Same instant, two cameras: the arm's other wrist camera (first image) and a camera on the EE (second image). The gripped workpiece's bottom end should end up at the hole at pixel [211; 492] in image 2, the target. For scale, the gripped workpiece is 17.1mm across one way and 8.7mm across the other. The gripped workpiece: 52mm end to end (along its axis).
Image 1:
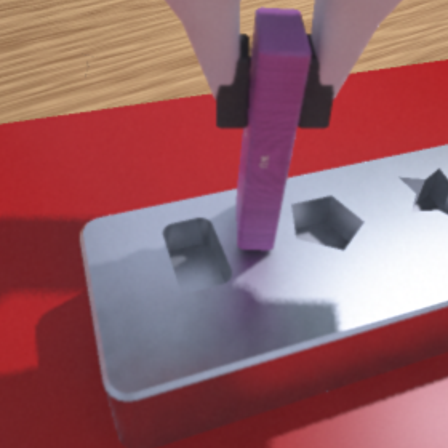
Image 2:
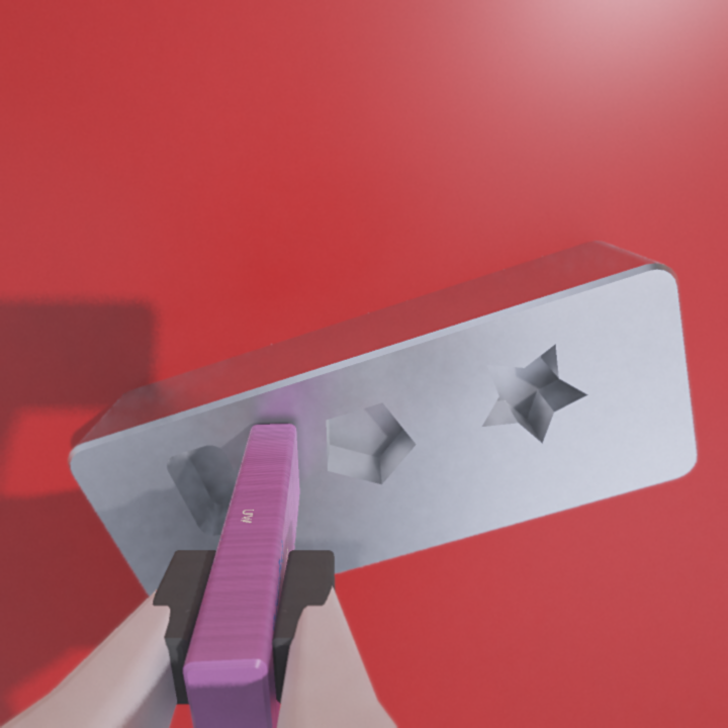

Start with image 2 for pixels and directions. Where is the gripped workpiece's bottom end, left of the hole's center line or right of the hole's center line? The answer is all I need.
right
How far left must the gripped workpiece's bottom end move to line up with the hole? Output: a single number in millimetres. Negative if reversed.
10
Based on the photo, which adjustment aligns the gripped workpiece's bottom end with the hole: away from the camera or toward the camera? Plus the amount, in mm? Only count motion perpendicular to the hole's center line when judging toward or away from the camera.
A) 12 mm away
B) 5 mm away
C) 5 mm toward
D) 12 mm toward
A
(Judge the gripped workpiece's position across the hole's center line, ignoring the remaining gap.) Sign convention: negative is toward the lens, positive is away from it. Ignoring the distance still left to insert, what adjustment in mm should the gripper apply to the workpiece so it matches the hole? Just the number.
12
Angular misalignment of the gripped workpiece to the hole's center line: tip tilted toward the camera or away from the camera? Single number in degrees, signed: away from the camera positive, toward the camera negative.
0.0
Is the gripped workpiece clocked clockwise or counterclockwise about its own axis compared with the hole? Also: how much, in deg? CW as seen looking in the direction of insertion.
clockwise, 18.3 deg
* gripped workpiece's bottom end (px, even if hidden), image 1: (254, 223)
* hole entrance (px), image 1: (196, 252)
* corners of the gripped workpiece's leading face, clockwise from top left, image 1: (237, 199), (267, 200), (271, 250), (239, 248)
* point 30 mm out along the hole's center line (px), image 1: (194, 153)
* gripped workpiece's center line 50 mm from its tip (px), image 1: (280, 36)
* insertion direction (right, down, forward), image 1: [-0.03, 0.74, 0.67]
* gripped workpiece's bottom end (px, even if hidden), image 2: (276, 460)
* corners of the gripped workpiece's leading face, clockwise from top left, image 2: (253, 425), (293, 424), (297, 493), (259, 494)
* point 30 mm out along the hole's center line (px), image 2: (165, 608)
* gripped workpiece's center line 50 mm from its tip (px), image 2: (233, 706)
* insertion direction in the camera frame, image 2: [-0.03, -0.36, 0.93]
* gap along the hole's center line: 1 mm
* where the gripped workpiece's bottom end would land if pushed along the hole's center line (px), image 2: (277, 457)
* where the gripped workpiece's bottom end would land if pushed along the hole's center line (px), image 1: (253, 227)
